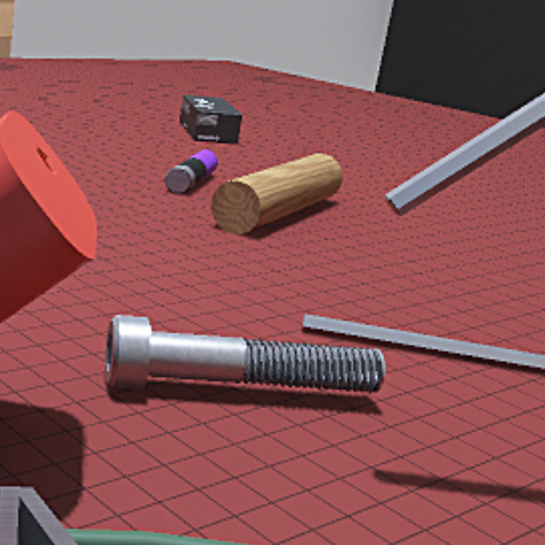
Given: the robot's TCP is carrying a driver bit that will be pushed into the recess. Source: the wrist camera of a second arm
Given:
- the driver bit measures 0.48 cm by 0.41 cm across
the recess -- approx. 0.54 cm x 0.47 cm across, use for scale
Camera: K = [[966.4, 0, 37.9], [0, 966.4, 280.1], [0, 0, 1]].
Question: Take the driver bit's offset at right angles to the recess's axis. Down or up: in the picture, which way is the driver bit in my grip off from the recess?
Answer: down

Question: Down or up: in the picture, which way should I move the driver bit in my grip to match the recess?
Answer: up

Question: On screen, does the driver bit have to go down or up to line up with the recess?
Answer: Up

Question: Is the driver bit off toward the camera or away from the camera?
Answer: away from the camera
